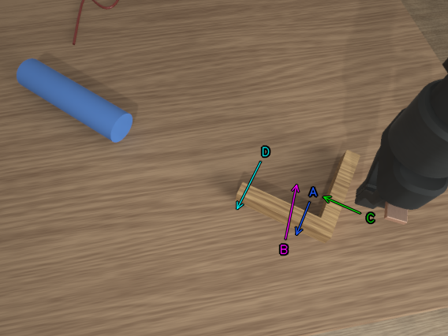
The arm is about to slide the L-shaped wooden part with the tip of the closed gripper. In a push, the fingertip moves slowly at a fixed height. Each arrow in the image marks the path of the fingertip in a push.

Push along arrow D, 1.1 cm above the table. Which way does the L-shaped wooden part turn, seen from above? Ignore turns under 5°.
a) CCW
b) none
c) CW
a
